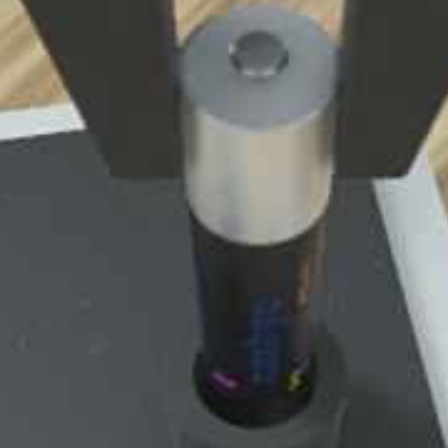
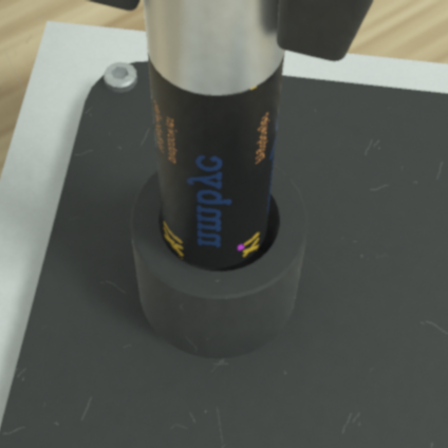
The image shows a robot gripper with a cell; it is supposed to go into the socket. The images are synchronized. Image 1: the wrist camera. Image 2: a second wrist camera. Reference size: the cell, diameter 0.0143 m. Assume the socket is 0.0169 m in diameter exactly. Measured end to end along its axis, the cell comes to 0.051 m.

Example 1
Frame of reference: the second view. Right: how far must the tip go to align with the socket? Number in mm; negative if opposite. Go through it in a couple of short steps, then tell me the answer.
Tip at (214, 224), socket at (219, 218)
Gap along the axis ≈ 1.1 mm
Pushed straight in, it lands at (214, 228)
Its miss has a component of 4.5 px left
Scale that way ≈ 7.24 px/mm
Offset = 4.5 / 7.24 = 0.6 mm
Answer: 0.6
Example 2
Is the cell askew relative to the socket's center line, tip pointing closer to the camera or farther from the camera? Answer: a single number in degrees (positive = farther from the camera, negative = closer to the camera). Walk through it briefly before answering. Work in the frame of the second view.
If it were straight, the cell would be seen about 32° from end-on
It's seen about 33° from end-on
Its tail end leans 33 - 32 = 1° farther from the camera, so its tip points closer to the camera
Answer: -1
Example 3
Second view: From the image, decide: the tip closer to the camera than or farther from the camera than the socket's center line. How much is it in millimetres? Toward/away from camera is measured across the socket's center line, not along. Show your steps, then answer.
The second view: tip at (214, 224), socket at (219, 218)
The first view: tip at (256, 357), socket at (255, 372)
Let g be the gap along the axis, d the offset away from the second view's camera, and s the offset to the right in the second view
s ≈ -0.6 mm
In the second view it looks -0.8 mm out along the axis: 0.54 g + 0.84 d = -0.8
In the first view it looks 2.1 mm out along the axis: 0.48 g - 0.84 d - 0.26 s = 2.1
Solving: g = 1.1 mm, d = -1.7 mm
Answer: 1.7 mm closer
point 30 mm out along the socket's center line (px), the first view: (255, 233)
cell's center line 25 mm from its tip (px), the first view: (257, 243)
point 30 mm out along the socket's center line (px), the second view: (222, 69)
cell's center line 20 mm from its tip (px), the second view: (215, 131)
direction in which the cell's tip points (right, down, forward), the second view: [0.00, 0.46, 0.89]
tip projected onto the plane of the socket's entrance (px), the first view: (256, 361)
